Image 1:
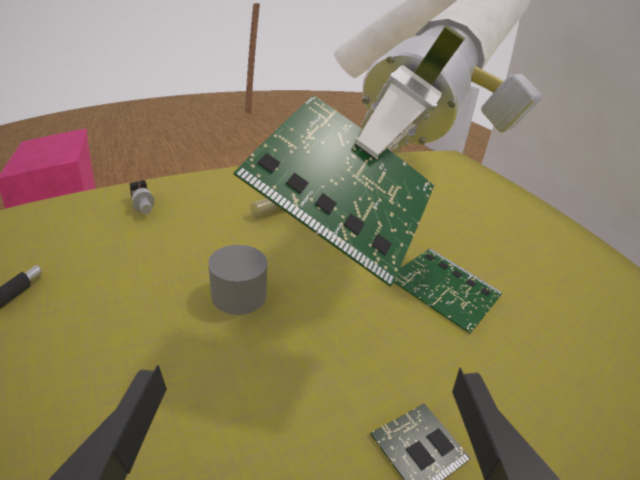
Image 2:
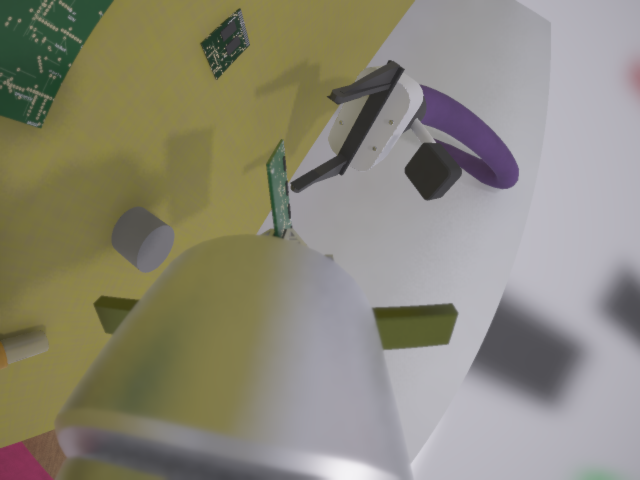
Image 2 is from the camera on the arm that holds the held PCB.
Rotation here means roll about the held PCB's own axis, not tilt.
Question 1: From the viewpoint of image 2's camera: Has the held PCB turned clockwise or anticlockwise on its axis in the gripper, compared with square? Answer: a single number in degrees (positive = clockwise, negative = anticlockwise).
-4

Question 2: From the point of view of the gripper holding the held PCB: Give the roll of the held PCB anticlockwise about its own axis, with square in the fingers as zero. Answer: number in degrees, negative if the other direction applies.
+4

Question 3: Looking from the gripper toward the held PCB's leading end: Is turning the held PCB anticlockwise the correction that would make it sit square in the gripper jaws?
no

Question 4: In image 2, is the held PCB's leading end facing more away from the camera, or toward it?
away
